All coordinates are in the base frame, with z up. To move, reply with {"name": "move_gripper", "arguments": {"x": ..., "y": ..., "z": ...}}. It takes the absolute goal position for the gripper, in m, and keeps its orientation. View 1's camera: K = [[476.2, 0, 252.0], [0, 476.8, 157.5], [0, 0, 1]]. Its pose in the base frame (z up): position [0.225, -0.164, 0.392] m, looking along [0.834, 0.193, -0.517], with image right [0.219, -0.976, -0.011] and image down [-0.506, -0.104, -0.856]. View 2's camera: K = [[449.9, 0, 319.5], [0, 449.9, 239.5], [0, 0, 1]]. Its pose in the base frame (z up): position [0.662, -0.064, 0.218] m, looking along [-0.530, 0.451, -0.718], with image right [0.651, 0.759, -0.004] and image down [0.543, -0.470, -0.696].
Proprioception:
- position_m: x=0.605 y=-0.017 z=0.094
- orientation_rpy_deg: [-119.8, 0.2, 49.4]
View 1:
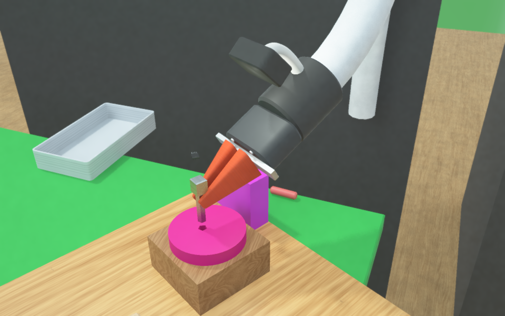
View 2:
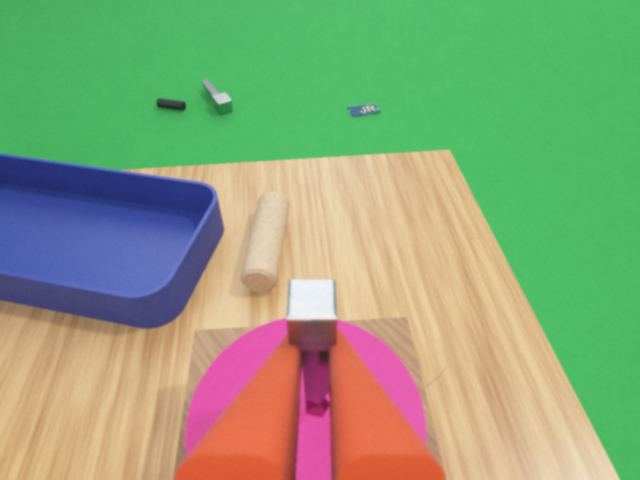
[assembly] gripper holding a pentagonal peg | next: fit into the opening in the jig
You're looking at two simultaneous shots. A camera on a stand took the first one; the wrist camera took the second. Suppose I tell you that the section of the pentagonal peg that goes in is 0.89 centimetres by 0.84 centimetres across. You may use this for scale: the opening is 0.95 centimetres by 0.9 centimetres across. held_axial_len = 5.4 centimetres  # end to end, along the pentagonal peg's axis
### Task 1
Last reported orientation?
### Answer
[-119.8, 0.2, 49.4]
